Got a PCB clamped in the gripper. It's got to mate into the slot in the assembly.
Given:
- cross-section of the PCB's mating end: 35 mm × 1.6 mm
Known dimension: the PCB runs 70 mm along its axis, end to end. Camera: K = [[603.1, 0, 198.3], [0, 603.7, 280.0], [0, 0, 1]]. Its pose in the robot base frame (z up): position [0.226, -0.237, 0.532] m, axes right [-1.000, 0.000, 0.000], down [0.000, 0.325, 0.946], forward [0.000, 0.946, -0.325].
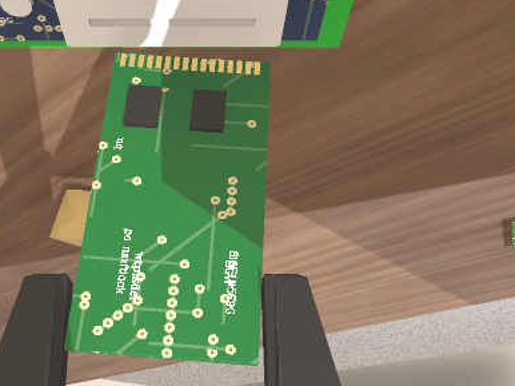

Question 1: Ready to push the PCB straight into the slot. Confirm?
Not yet. Swing the PCB's tail end 5 degrees right and 5 degrees farther from the camera, pivoting on its tip. Shift the PCB 4.7 mm left and 7.6 mm closer to the camera. Then slide it straight in.
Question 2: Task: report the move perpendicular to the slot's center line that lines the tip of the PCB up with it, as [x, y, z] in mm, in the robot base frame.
[4.4, -7.8, 0.0]
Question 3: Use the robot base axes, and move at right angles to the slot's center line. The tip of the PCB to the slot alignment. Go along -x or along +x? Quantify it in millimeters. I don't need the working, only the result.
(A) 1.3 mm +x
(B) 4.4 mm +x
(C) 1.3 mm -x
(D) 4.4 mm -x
B
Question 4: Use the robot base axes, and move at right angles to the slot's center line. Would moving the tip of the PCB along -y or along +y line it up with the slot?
-y
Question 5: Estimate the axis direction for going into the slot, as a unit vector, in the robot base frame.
[0.00, 0.00, -1.00]
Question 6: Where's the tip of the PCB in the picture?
(193, 59)
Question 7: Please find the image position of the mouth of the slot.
(172, 22)
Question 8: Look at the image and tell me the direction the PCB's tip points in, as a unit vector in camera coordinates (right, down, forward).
[0.08, -0.91, 0.40]
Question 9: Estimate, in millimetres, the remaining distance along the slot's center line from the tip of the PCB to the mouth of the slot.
3.3 mm
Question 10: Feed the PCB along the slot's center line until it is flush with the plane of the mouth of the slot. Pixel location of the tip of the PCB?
(193, 47)
